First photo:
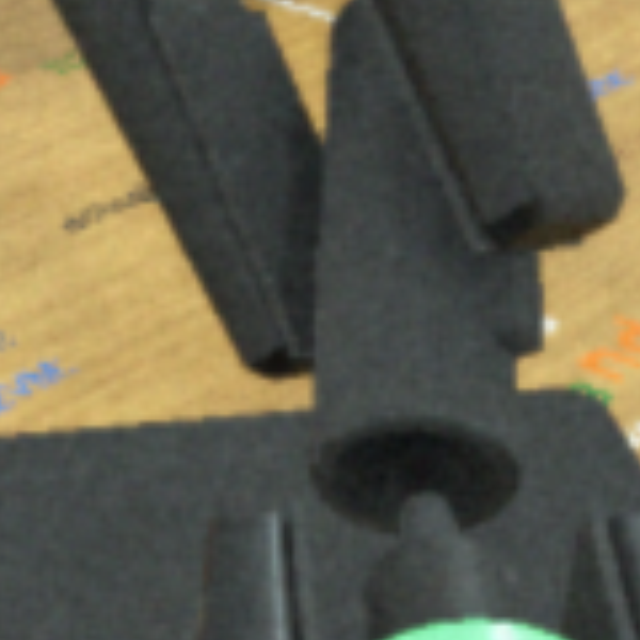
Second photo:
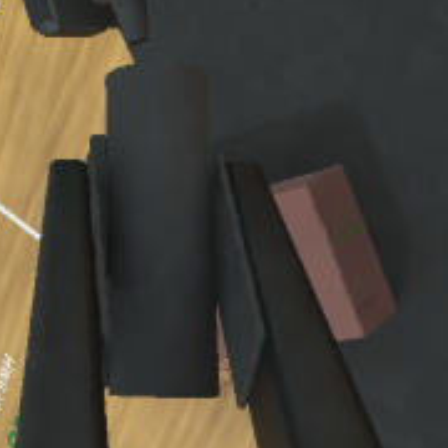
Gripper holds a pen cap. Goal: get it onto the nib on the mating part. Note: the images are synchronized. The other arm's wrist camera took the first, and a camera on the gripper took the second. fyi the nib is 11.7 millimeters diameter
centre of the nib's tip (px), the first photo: (425, 511)
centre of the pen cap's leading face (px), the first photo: (413, 480)
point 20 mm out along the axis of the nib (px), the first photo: (396, 342)
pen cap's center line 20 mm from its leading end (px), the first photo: (415, 279)
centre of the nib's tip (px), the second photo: (139, 41)
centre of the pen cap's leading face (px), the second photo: (155, 75)
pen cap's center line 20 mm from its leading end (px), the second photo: (159, 202)
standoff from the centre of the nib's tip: 5.7 mm
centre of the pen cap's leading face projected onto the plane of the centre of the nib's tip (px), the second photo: (147, 41)
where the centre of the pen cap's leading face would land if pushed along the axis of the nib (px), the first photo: (422, 531)

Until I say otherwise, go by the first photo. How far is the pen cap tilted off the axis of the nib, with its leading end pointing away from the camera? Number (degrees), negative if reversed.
12

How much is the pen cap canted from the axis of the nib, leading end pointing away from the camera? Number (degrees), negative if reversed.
12

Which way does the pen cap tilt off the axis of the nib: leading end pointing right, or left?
left

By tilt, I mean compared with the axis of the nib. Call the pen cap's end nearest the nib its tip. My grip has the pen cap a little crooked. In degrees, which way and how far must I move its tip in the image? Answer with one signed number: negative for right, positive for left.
-8°

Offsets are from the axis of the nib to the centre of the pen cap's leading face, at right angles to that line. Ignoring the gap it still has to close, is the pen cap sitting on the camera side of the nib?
No

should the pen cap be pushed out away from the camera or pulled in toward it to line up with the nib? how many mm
pulled in toward the camera, 2.0 mm

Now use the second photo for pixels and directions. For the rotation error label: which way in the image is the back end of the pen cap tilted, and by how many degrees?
Left, 12°
